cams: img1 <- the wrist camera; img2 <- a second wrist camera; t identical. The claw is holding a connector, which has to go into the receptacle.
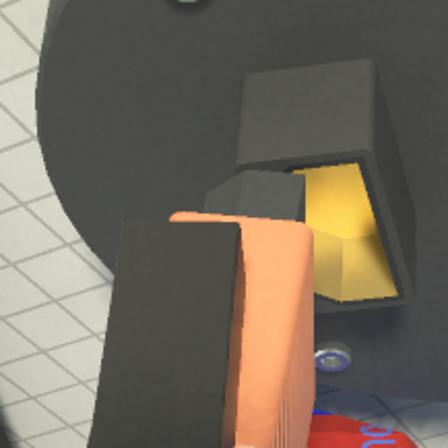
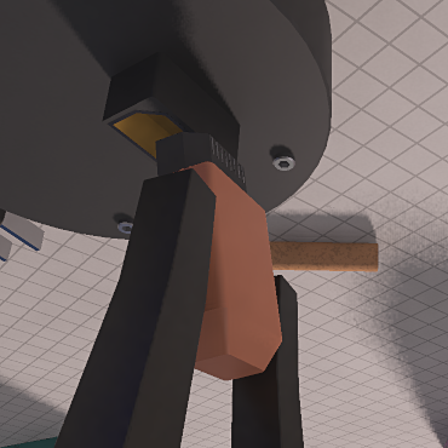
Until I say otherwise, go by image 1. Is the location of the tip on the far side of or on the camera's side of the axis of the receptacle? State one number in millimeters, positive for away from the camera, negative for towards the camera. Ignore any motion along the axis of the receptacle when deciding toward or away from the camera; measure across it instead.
-1.3
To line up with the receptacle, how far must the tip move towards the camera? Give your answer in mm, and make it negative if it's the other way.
-1.3
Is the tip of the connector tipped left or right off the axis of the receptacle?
Right
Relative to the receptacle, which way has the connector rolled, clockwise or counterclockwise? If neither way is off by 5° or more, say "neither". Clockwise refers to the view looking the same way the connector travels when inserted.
Clockwise
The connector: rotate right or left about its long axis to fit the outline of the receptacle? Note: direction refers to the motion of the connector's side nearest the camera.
Left
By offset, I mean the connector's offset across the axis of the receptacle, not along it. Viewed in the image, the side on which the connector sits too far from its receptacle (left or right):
Left
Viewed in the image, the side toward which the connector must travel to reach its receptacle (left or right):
Right
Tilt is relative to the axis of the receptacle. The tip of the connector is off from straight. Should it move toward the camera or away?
toward
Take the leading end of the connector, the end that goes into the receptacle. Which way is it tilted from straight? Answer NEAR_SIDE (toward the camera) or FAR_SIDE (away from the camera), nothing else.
FAR_SIDE
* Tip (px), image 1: (259,252)
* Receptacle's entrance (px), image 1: (329,238)
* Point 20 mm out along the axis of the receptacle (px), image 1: (323,413)
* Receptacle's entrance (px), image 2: (171,146)
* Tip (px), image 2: (205,157)
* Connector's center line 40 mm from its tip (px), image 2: (226,364)
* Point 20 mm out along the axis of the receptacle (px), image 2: (159,235)
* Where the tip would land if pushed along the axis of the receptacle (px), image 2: (206,144)
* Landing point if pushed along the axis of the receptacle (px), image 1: (261,226)
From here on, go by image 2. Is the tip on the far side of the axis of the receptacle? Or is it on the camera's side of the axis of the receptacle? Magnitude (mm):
Camera's side, 2.3 mm
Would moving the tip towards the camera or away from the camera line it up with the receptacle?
Away
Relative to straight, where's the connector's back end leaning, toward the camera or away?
It's leaning away from the camera.
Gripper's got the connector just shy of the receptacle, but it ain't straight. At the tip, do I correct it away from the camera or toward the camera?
Away
